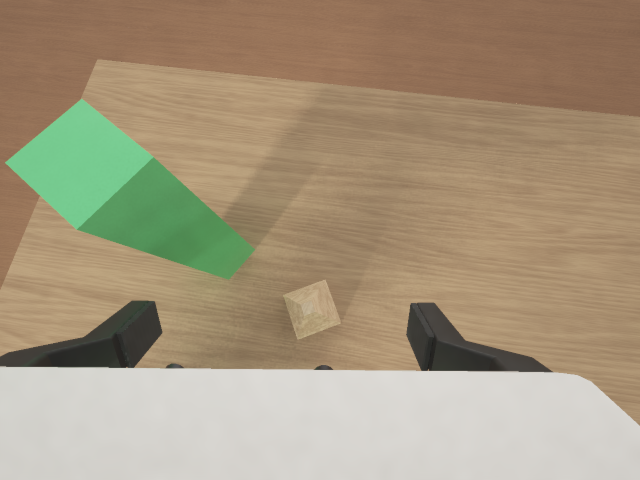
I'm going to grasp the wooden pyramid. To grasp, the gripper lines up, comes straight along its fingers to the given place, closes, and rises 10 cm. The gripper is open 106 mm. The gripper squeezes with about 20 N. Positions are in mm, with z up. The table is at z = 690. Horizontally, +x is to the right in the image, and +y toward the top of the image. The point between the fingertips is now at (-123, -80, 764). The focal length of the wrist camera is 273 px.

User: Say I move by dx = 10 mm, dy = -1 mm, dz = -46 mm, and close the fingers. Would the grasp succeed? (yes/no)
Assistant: yes

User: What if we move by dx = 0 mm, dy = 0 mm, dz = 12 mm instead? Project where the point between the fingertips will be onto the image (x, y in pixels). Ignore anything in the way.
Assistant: (278, 318)

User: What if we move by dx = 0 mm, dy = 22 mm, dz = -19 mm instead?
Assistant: (289, 271)

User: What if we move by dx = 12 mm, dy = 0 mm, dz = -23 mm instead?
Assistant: (312, 316)

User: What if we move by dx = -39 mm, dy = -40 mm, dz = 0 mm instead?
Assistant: (180, 425)

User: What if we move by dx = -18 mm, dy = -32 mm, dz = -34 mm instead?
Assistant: (254, 379)

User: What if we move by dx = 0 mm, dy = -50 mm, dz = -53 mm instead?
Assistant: (293, 406)

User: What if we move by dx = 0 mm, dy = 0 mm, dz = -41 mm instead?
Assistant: (293, 316)

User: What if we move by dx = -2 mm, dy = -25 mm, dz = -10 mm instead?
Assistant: (279, 376)
